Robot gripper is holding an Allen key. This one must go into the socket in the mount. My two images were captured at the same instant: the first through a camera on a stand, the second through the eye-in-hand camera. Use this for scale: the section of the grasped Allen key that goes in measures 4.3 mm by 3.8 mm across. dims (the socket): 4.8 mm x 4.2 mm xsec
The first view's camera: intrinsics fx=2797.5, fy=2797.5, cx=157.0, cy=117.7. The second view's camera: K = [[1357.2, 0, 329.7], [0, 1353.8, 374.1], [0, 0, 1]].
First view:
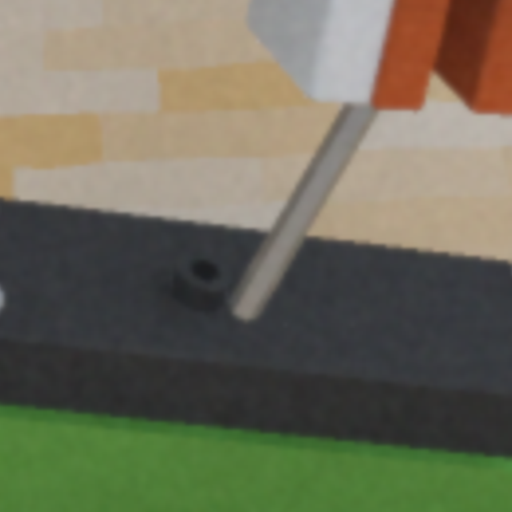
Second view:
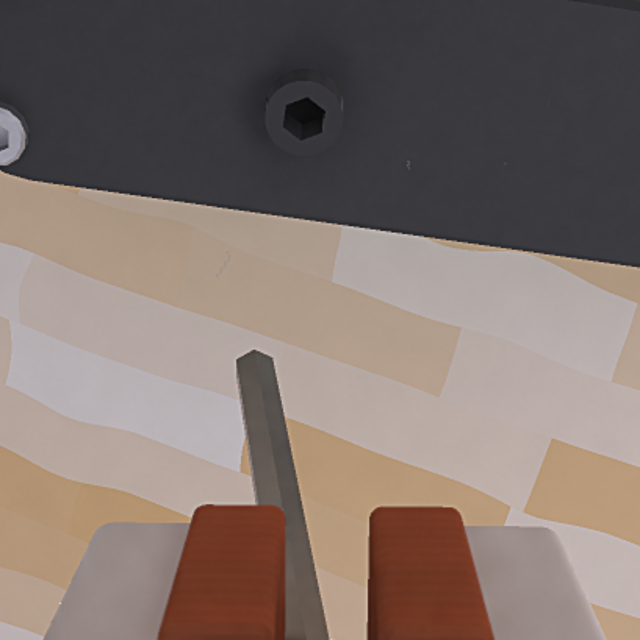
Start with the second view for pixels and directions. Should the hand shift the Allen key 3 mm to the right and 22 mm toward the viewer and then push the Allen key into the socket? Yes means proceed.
No. Tilt the Allen key's tail end 8 deg to the left, pivoting on its tip. Turn it 8 deg clockwise, as seen from its tail end. Then make that move, and push it straight in.

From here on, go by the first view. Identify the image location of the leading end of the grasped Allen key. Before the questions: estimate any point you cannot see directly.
(242, 310)

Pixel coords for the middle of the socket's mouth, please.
(205, 270)

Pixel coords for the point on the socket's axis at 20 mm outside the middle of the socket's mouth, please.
(244, 163)

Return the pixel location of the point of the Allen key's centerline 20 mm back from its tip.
(306, 201)

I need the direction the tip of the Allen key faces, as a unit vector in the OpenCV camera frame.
[-0.39, 0.74, 0.55]

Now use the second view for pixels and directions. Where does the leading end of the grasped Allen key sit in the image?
(254, 366)

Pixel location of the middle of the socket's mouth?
(304, 119)

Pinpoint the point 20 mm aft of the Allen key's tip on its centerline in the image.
(273, 475)

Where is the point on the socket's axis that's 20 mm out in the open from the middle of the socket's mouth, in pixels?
(298, 190)

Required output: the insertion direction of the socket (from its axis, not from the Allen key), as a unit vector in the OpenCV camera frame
[0.01, -0.49, 0.87]

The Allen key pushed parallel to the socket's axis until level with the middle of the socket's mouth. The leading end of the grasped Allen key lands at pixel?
(261, 308)

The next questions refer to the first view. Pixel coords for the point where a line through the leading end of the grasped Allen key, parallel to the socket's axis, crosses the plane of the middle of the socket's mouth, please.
(215, 383)

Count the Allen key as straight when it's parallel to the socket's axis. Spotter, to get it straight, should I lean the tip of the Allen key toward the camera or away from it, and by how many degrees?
Away from the camera, 3°

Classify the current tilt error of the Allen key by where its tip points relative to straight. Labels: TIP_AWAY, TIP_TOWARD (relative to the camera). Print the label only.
TIP_TOWARD
